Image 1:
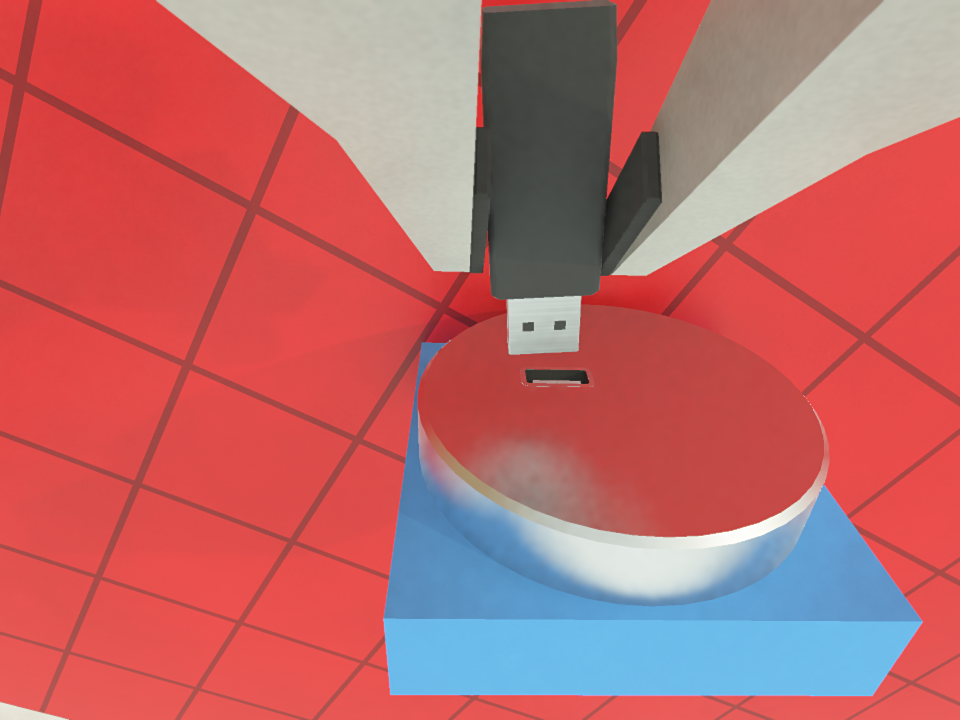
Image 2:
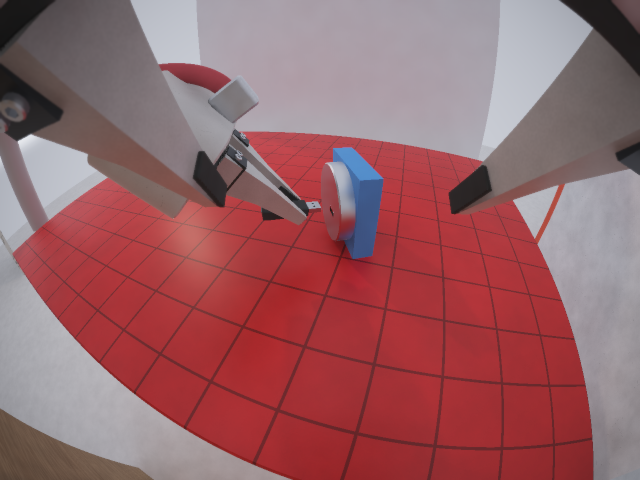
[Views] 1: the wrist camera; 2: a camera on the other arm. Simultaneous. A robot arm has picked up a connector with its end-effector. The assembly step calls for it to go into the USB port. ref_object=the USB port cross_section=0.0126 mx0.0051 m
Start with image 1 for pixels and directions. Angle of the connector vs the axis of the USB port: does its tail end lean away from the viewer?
No

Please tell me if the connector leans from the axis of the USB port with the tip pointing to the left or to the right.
Right

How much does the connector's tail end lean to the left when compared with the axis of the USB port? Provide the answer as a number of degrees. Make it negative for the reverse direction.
+4

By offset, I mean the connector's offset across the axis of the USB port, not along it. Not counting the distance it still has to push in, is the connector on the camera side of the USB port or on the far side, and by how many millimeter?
On the camera side, 10.8 mm.

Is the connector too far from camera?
No

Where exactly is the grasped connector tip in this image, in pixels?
(542, 346)

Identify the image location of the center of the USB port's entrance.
(556, 376)

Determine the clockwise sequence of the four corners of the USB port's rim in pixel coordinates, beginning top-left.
(524, 369), (585, 370), (589, 384), (526, 383)

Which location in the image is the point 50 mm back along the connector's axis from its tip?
(547, 20)

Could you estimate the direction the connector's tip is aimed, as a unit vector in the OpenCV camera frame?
[0.05, 0.81, 0.58]

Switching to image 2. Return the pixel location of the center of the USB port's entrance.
(331, 211)

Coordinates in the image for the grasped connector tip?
(319, 206)

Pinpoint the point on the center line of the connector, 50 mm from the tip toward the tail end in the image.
(263, 212)

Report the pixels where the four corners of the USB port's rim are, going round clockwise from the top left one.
(330, 205), (333, 212), (333, 217), (330, 210)

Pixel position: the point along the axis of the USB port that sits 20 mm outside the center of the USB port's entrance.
(310, 213)

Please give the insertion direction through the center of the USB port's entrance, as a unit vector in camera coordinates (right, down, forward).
[0.98, -0.14, 0.15]

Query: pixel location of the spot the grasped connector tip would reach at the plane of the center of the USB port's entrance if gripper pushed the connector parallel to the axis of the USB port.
(333, 204)

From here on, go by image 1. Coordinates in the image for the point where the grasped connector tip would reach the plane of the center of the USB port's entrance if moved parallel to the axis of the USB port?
(536, 405)

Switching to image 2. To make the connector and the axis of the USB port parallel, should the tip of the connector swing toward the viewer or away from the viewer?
Toward

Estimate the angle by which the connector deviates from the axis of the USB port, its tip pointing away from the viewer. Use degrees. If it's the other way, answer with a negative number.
+6
